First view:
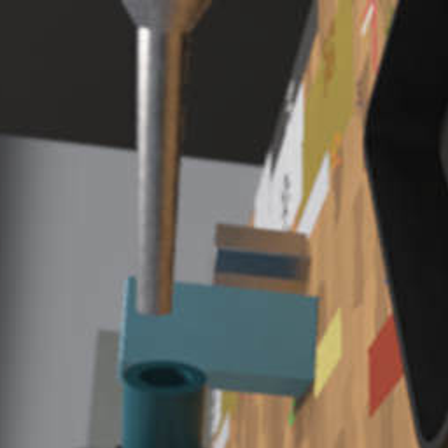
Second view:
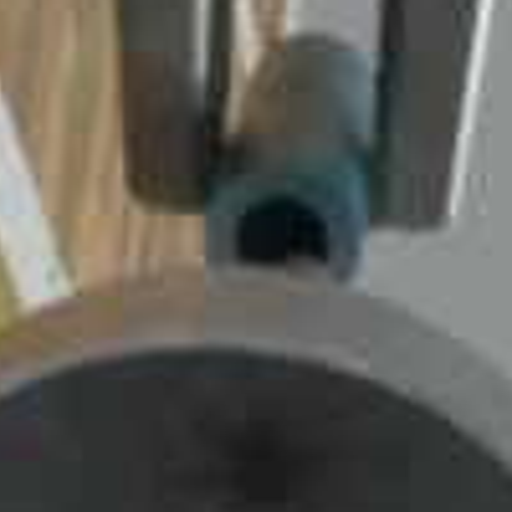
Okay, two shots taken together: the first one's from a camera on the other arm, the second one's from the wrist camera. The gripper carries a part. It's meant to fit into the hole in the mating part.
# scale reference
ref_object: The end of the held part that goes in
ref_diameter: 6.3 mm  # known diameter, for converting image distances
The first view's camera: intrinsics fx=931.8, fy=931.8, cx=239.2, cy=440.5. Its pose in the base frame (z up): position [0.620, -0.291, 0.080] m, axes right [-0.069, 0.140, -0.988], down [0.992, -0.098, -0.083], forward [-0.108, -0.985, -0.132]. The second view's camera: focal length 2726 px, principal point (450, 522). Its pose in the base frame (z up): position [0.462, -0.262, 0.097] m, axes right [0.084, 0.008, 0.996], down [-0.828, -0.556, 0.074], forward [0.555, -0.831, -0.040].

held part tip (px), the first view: (154, 309)
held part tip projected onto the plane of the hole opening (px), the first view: (151, 375)
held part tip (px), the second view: (298, 290)
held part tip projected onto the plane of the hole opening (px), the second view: (306, 250)
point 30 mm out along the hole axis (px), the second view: (253, 372)

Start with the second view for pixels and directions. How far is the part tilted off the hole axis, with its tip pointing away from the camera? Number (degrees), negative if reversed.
0
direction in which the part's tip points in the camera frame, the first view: [-0.07, 0.88, 0.46]

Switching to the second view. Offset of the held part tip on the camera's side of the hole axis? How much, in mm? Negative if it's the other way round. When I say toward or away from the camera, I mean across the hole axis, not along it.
0
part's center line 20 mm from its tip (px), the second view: (281, 380)

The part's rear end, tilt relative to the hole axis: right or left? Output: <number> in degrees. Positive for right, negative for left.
0
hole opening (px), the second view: (281, 243)
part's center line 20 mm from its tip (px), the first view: (159, 166)
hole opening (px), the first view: (165, 377)
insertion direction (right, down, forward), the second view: [0.01, -0.39, 0.92]
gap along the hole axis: 10 mm

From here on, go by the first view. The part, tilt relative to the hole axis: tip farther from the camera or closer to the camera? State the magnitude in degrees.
0°
